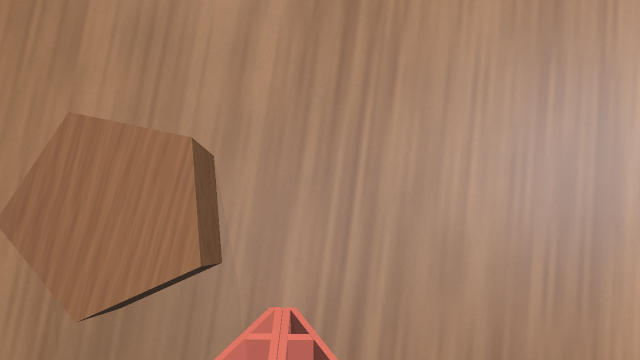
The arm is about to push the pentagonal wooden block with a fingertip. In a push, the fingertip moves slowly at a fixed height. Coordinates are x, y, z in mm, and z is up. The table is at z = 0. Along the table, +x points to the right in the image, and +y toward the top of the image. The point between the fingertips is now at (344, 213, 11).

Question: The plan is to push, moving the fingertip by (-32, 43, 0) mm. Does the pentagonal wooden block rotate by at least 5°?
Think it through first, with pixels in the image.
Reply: The push goes from (283, 329) to (176, 178).
In the image, it goes mostly up.
The center of mass is at (127, 213).
The push's line passes right of the center of mass.
Pushing up, right of the center of mass, turns it counterclockwise.
Answer: Yes

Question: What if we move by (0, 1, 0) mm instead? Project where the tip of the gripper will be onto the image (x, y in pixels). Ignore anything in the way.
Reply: (285, 324)

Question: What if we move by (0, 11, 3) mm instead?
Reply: (283, 289)
